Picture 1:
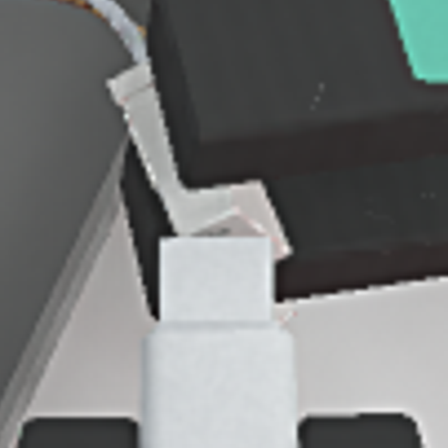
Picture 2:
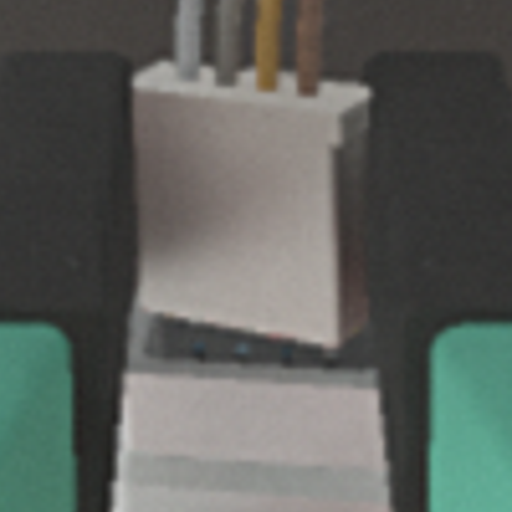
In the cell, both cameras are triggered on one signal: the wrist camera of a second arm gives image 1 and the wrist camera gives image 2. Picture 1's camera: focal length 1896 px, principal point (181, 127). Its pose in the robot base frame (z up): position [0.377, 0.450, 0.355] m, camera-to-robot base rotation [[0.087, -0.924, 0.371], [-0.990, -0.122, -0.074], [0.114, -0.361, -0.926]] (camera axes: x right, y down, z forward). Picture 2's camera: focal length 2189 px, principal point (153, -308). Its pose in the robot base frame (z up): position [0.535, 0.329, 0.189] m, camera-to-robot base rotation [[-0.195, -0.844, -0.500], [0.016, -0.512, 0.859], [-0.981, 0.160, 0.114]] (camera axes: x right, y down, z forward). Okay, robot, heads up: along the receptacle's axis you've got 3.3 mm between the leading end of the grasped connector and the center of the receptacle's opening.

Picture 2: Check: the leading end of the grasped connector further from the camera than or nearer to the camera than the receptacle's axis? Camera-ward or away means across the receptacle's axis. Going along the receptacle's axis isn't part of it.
nearer
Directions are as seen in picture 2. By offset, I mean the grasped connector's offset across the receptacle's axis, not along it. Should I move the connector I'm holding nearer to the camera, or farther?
I should move it farther.
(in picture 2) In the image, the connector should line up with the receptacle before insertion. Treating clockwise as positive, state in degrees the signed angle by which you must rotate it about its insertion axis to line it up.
-21°
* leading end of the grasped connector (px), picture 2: (257, 314)
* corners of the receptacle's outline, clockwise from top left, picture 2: (156, 296), (381, 309), (374, 373), (142, 358)
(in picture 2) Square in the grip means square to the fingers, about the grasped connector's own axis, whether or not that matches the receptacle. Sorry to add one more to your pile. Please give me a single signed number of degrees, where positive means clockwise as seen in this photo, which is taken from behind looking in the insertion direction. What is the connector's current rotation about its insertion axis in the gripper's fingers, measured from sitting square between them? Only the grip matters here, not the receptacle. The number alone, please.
30
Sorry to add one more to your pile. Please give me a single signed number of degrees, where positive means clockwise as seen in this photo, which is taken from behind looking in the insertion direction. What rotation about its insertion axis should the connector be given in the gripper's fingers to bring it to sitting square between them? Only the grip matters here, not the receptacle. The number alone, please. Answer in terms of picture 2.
-30
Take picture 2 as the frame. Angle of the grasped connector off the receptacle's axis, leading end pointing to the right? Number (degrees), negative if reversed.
-1
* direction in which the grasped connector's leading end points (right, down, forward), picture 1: [0.35, 0.84, -0.42]
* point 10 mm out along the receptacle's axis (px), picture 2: (254, 216)
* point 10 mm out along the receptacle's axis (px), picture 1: (214, 176)
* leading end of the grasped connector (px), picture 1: (237, 247)
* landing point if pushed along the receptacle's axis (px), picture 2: (259, 353)
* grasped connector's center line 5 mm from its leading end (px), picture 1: (216, 196)
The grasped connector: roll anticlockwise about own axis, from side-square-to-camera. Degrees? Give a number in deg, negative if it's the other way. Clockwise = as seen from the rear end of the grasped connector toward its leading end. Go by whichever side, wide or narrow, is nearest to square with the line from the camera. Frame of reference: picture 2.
-30
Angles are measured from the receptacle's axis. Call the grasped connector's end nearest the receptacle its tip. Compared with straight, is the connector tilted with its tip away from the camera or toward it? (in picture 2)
It's tilted with its tip toward the camera.
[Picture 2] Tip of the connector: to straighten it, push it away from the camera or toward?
Away
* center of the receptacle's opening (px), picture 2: (262, 333)
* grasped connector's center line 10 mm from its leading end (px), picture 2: (250, 167)
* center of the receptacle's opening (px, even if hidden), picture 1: (216, 283)
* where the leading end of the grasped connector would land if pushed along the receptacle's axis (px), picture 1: (238, 283)
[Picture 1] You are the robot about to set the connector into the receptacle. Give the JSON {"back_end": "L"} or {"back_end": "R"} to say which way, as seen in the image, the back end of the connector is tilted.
{"back_end": "L"}
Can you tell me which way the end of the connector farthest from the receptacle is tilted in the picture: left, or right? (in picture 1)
Left
